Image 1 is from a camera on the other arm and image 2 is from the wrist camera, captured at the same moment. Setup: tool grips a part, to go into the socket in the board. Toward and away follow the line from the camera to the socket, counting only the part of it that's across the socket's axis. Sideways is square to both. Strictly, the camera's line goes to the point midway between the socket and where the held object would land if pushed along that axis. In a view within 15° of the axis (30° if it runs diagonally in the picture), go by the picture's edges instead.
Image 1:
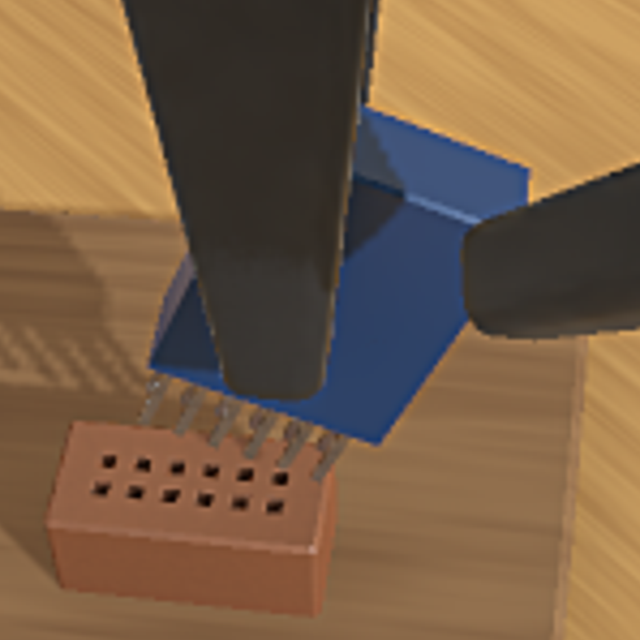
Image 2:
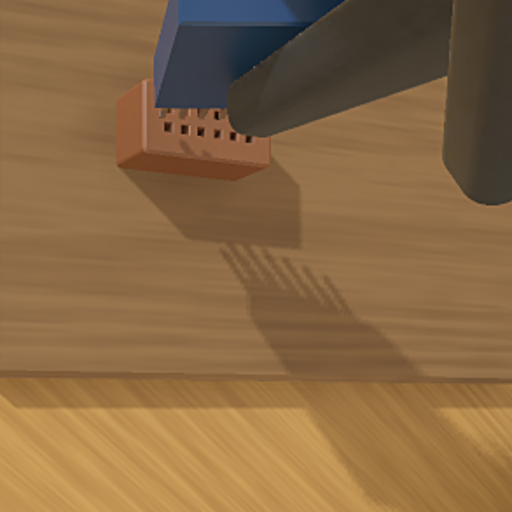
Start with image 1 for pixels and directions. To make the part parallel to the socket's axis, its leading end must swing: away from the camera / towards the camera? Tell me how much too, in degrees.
7° towards

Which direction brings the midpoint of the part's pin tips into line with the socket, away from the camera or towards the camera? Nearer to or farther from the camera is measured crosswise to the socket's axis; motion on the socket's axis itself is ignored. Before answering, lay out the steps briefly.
Image 1: leading end at (233,433), socket at (190,482)
Image 2: leading end at (211,106), socket at (210,123)
Let g be the gap along the axis, d the offset away from image 1's camera, and s the offset to the right in image 1
s ≈ 3.4 mm
In image 1 it looks 3.0 mm out along the axis: 0.6 g + 0.8 d - 0.02 s = 3.0
In image 2 it looks 1.1 mm out along the axis: 0.57 g - 0.23 d - 0.79 s = 1.1
Solving: g = 6.3 mm, d = -0.9 mm
So: away

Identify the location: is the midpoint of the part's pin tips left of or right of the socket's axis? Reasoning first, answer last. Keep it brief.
Leading end at (233,433), socket at (190,482)
Gap along the axis ≈ 6.3 mm
Pushed straight in, it lands at (238,487)
Its miss has a component of 47.8 px right
Scale that way ≈ 13.88 px/mm
Offset = 47.8 / 13.88 = 3.4 mm
So: right

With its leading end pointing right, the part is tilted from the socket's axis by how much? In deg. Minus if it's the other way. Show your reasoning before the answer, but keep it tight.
Leading end at (233,433)
30 mm back along its center line: (395,164)
If it were straight, that would be at (203,117)
The difference has a component of 184.6 px right
At about 17.27 px/mm, that's 184.6 / 17.27 = 10.7 mm
Its rear end leans asin(10.7 / 30) = 21° that way, so its leading end points left
So: -21
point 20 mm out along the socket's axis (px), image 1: (166,298)
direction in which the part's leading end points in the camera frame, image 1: [-0.28, 0.45, 0.85]
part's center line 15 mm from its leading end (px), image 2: (233,59)
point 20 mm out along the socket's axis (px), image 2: (300,74)
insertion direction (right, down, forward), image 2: [-0.40, 0.00, 0.92]
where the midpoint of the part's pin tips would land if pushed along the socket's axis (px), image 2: (187,120)
